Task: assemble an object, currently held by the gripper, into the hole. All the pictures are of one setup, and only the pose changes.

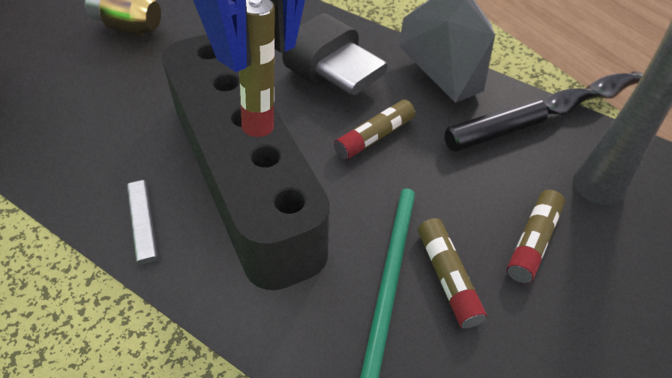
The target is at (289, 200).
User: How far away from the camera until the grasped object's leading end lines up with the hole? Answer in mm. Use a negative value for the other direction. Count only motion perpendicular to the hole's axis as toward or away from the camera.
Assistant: -10.8

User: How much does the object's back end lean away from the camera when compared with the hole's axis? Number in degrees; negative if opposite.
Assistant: +3

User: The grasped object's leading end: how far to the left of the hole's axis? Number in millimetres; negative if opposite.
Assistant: +8.5
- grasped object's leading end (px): (257, 127)
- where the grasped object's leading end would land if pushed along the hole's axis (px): (264, 179)
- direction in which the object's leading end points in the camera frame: [-0.09, 0.68, 0.73]
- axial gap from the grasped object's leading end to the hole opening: 26.9 mm

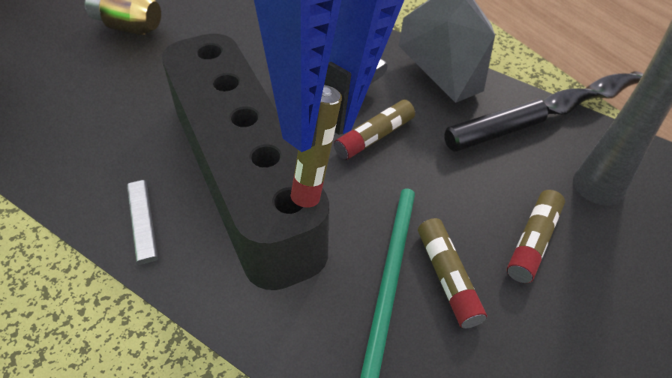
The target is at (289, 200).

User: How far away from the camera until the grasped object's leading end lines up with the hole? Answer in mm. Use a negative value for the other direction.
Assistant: +0.9

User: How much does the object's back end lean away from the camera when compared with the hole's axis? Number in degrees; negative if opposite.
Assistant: +7

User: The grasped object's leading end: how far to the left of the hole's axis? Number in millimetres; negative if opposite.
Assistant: -5.6
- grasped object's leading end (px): (305, 197)
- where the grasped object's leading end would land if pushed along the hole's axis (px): (305, 201)
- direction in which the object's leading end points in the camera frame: [-0.18, 0.73, 0.66]
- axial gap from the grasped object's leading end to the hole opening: 2.2 mm

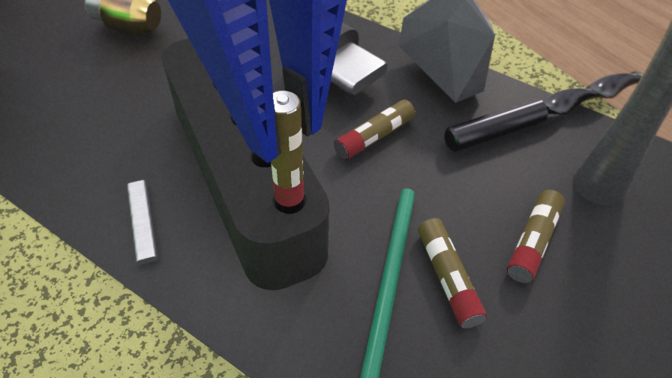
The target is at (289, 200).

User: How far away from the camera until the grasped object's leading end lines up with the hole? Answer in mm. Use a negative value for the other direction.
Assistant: 0.0

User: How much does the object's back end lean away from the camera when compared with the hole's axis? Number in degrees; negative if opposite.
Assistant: 0

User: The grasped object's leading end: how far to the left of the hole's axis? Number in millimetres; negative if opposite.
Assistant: 0.0
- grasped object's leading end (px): (289, 195)
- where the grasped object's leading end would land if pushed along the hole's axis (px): (289, 200)
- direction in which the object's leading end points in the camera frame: [-0.02, 0.64, 0.77]
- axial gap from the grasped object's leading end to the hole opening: 2.8 mm

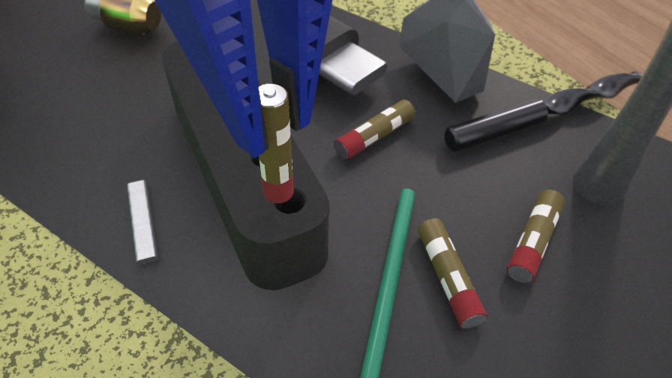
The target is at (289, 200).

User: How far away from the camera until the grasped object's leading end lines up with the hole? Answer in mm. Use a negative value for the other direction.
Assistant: +1.5

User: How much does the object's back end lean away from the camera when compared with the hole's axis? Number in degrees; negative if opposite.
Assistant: 0

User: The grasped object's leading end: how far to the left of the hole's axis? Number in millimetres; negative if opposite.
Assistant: +3.6
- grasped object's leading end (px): (278, 192)
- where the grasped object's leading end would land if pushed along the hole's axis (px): (279, 204)
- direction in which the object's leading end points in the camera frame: [-0.02, 0.64, 0.77]
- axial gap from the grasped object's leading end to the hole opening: 7.0 mm

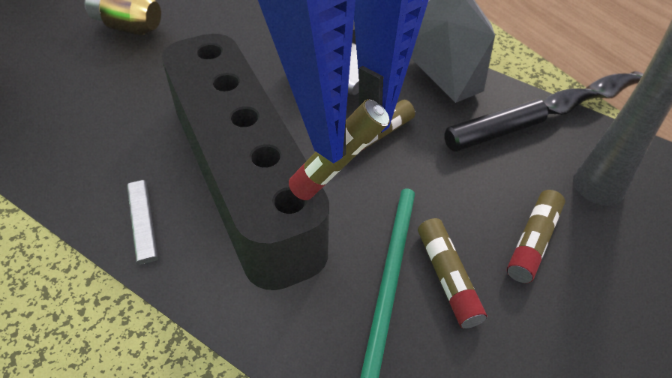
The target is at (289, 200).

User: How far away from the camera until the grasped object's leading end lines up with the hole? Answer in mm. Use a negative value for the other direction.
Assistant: -3.0

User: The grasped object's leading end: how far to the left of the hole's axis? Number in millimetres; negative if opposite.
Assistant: -4.1
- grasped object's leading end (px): (300, 188)
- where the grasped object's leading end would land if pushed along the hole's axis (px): (300, 193)
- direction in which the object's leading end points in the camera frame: [-0.58, 0.54, 0.61]
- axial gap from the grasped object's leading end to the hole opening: 2.8 mm

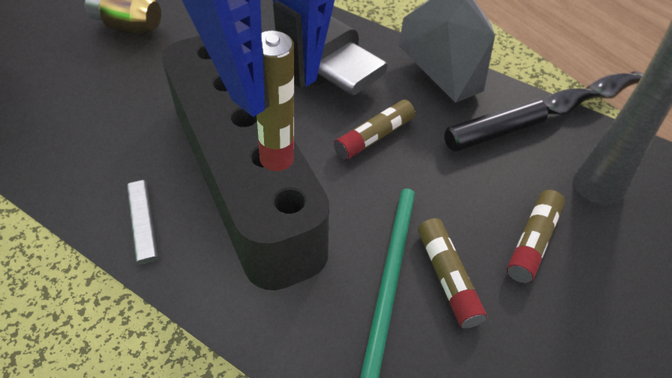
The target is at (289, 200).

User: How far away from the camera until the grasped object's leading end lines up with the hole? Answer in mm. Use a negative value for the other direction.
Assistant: +6.5

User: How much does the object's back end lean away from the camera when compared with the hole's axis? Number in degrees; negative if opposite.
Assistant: -3

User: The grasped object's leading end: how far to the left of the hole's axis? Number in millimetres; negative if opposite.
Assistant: +3.1
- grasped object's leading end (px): (276, 158)
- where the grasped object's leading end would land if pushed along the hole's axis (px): (281, 215)
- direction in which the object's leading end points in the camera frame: [-0.06, 0.60, 0.79]
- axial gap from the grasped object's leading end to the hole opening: 29.4 mm

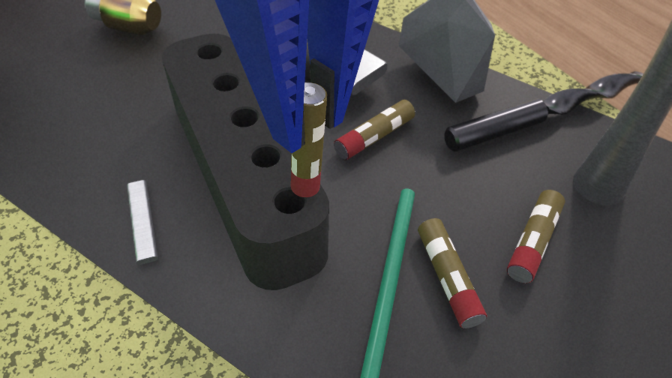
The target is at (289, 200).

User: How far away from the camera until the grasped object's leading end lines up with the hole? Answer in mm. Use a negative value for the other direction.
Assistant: -3.7

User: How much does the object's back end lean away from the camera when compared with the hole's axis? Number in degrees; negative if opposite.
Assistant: -1

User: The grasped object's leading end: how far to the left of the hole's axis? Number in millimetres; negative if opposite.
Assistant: -5.9
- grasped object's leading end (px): (305, 186)
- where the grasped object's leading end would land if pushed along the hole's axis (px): (305, 191)
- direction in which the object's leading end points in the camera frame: [-0.07, 0.63, 0.77]
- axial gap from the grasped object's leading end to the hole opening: 2.9 mm

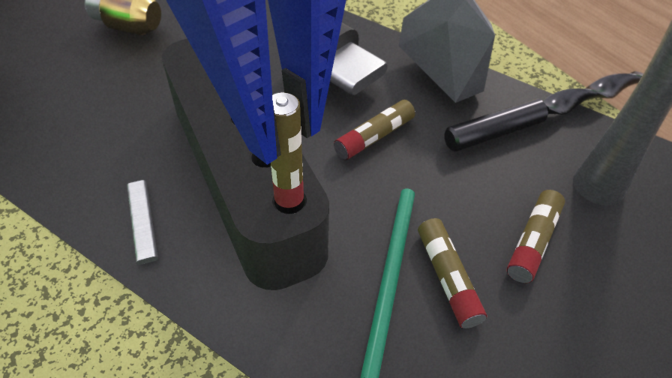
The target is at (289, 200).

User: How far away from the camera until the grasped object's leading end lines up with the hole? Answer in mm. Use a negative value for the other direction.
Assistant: -0.1

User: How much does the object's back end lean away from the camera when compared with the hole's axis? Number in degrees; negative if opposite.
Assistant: 0

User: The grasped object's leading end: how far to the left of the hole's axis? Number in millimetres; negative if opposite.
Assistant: +0.1
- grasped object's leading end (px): (289, 196)
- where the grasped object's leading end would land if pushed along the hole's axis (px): (289, 200)
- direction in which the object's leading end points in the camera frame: [-0.02, 0.64, 0.77]
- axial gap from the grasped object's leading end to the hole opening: 1.9 mm
